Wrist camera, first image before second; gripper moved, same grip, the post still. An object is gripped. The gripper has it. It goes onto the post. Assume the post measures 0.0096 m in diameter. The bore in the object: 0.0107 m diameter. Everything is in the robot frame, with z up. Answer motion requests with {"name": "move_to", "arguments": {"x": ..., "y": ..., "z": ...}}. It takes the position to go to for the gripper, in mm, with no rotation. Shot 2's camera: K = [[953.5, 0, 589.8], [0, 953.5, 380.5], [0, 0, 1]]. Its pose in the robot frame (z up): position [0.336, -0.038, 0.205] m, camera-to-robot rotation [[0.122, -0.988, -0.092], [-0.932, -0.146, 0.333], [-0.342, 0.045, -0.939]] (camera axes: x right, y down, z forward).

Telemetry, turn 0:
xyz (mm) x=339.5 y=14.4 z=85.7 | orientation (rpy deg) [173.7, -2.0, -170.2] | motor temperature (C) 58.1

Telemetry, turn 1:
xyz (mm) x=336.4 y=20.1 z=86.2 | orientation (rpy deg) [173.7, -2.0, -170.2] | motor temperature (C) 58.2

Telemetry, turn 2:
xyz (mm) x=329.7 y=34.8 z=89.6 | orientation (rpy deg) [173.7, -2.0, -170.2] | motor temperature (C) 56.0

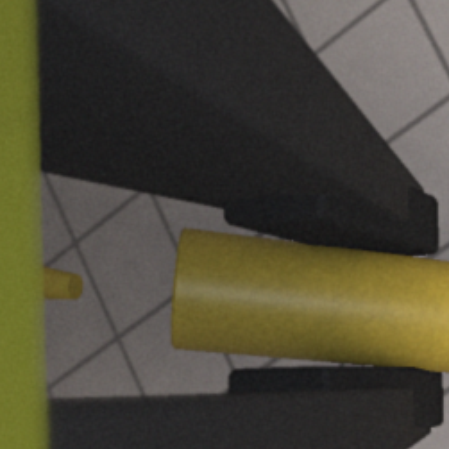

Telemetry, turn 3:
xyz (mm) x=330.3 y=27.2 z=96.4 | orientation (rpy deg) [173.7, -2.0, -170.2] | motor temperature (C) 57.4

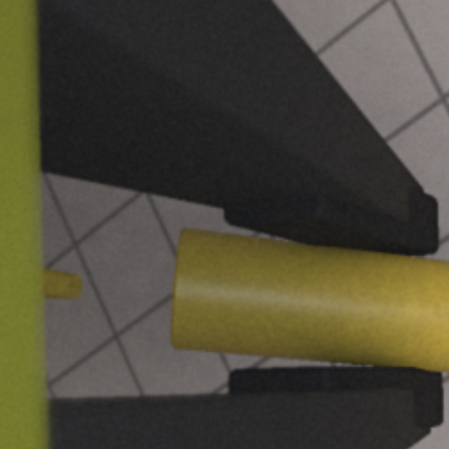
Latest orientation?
[173.7, -2.0, -170.2]
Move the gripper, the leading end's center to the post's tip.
{"name": "move_to", "arguments": {"x": 328.8, "y": 42.0, "z": 96.8}}
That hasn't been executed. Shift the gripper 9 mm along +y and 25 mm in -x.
{"name": "move_to", "arguments": {"x": 305.3, "y": 36.2, "z": 96.4}}
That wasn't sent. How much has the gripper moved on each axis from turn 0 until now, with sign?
x=-9.2 y=12.8 z=10.7
